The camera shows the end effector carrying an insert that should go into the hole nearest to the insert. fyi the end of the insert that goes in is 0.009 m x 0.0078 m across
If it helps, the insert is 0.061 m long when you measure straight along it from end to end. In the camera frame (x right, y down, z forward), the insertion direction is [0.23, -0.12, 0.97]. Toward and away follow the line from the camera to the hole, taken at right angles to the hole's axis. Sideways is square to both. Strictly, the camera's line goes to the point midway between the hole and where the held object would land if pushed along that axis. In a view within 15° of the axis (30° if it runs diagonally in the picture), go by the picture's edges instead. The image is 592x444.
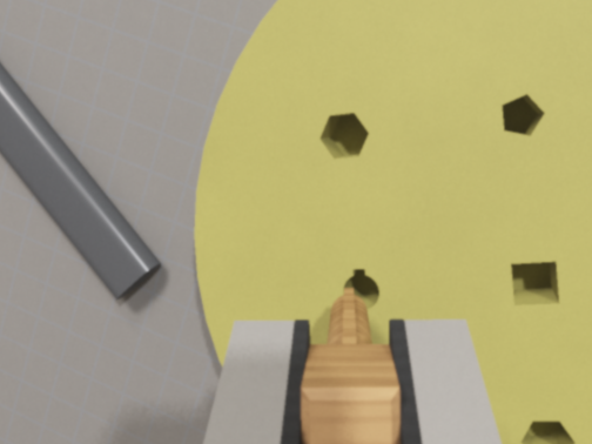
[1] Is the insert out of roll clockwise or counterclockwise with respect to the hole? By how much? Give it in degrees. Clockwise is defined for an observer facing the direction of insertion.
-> Clockwise, 5 degrees
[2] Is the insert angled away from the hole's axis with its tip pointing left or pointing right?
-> Left
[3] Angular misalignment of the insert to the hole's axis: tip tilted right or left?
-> Left
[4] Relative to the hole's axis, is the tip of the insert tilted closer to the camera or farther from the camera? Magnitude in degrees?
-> Farther, 10 degrees
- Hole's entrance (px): (361, 292)
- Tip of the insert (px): (349, 312)
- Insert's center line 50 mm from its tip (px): (350, 401)
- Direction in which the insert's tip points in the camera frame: [0.04, -0.03, 1.00]
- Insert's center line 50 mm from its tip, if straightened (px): (277, 432)
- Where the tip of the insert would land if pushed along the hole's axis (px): (361, 292)
